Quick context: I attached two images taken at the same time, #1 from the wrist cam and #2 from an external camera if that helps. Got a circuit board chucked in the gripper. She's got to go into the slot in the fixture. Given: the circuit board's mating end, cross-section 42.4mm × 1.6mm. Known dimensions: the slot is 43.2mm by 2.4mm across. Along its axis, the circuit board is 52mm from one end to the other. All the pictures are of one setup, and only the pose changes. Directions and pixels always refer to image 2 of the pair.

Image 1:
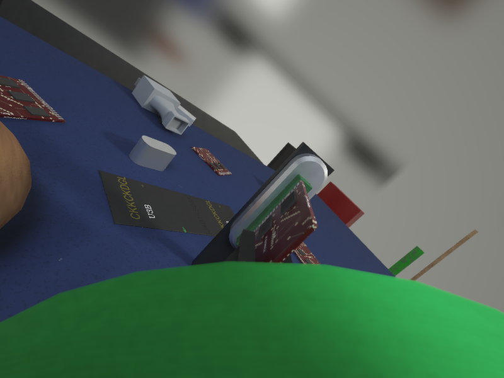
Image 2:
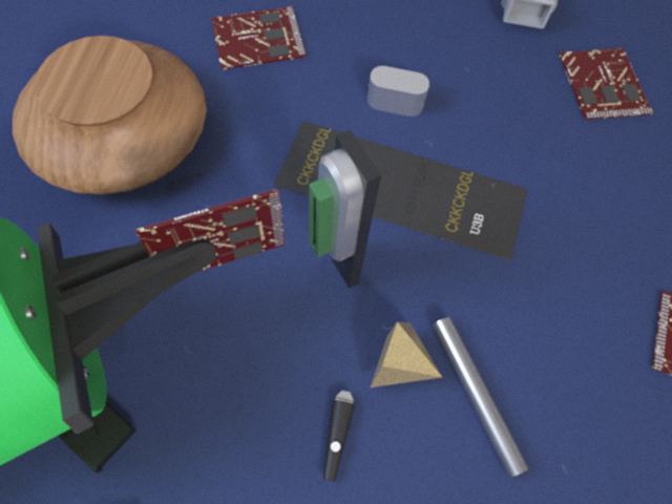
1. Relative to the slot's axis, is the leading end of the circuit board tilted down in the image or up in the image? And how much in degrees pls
Down, 8°
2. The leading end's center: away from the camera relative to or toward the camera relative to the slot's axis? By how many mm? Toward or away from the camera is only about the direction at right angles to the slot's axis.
Toward, 1.0 mm
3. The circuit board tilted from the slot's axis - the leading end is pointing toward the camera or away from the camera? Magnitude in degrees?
Toward, 4°
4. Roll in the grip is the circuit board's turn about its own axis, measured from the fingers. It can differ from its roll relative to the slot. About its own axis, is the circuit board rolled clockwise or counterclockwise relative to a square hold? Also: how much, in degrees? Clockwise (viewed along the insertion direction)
Clockwise, 23°
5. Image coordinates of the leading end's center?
(281, 219)
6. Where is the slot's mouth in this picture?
(313, 224)

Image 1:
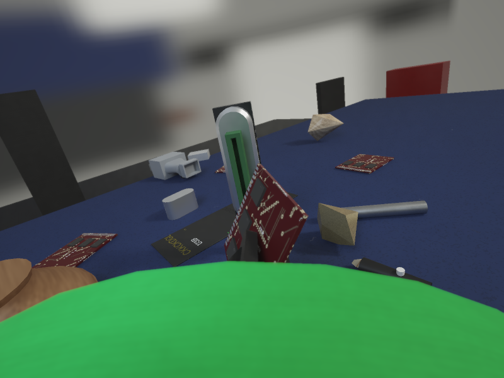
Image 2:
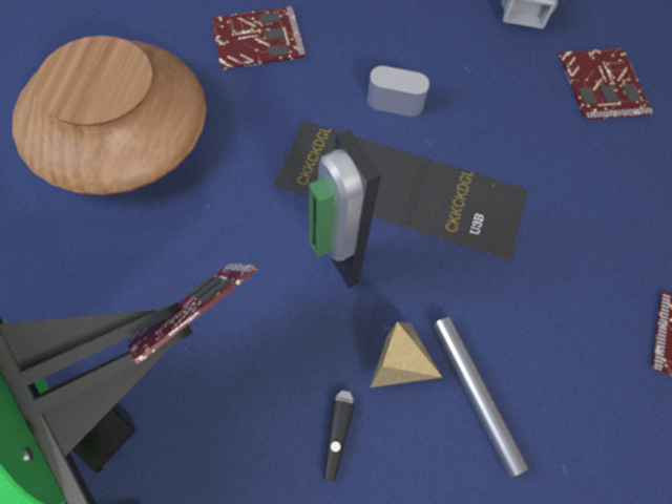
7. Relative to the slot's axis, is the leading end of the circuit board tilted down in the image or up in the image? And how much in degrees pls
Up, 12°
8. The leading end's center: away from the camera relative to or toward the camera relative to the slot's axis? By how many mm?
Away, 1.9 mm
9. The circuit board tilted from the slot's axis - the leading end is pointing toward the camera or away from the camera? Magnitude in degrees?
Away, 6°
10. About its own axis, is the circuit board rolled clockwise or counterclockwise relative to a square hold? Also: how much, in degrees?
Clockwise, 6°
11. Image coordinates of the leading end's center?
(243, 265)
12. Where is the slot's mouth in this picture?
(313, 224)

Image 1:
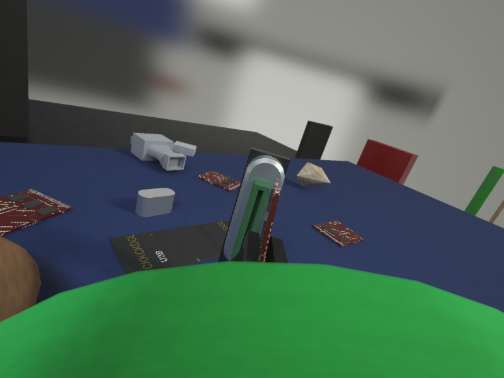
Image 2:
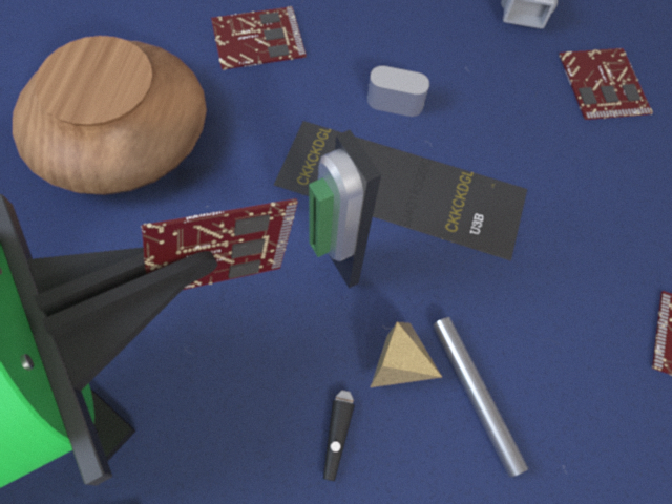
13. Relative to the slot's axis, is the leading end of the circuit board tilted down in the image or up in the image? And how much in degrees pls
Down, 13°
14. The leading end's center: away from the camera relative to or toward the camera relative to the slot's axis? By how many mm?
Toward, 13.8 mm
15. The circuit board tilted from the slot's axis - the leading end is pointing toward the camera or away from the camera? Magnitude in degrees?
Away, 9°
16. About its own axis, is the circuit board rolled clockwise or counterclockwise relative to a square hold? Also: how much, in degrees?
Counterclockwise, 4°
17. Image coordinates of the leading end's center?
(288, 236)
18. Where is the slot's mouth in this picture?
(313, 224)

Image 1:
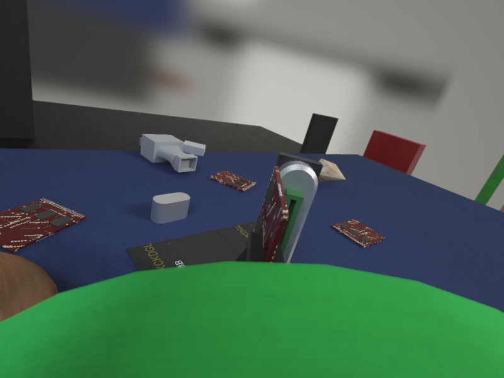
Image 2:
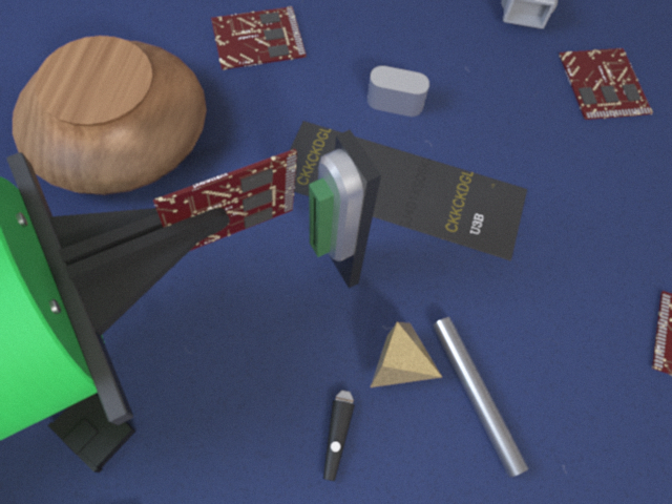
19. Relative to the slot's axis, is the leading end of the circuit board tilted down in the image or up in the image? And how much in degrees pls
Down, 3°
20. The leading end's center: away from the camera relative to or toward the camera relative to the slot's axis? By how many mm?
Toward, 7.1 mm
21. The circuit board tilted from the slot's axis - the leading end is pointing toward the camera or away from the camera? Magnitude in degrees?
Away, 2°
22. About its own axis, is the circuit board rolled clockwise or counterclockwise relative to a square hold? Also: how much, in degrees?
0°
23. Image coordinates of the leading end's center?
(294, 182)
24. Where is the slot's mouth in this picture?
(313, 224)

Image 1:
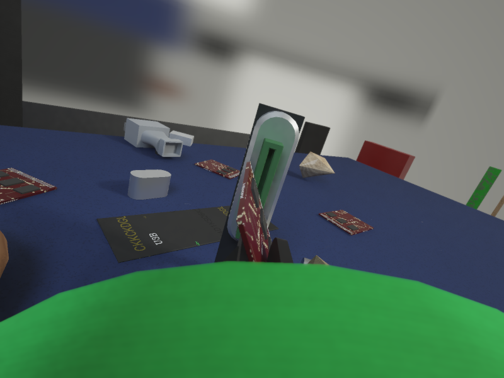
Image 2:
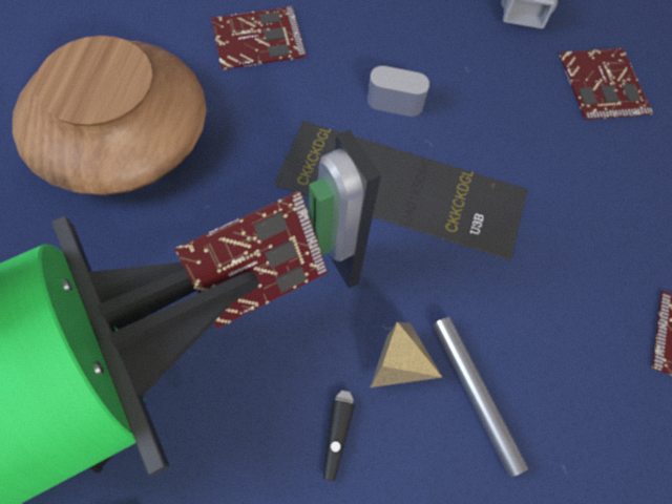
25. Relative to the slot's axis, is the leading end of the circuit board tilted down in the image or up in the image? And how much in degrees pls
0°
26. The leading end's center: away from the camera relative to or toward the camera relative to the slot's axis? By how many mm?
Away, 2.8 mm
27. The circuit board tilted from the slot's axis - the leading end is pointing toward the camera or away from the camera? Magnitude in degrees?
Toward, 2°
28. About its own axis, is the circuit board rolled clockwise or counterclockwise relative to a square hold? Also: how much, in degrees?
Counterclockwise, 30°
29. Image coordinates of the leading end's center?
(314, 234)
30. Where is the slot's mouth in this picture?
(313, 224)

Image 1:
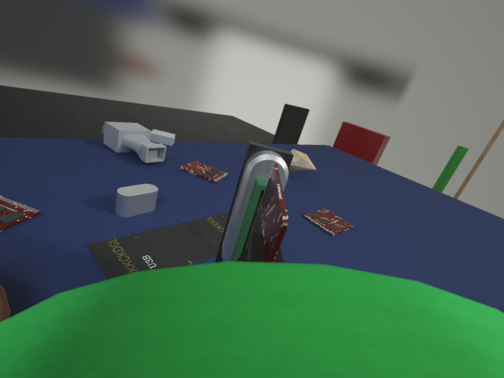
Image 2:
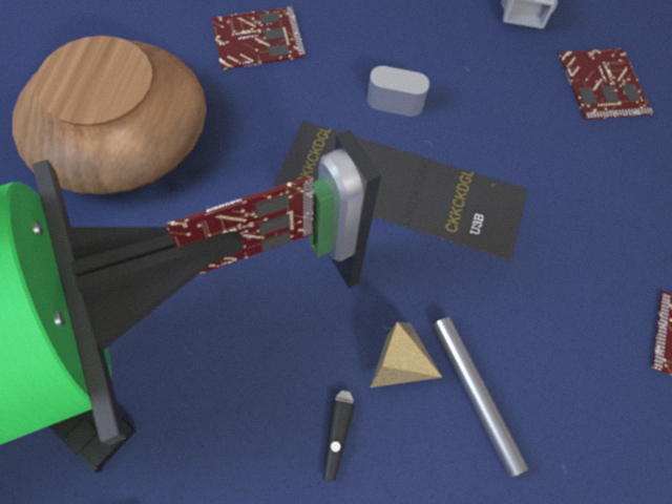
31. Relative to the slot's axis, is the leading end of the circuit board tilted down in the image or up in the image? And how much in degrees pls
Down, 6°
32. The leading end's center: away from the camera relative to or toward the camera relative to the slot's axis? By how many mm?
Toward, 13.6 mm
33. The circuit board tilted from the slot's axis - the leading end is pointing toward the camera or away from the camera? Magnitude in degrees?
Toward, 2°
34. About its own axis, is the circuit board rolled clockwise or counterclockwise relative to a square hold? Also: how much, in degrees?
0°
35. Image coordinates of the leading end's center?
(312, 207)
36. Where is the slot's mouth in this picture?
(313, 224)
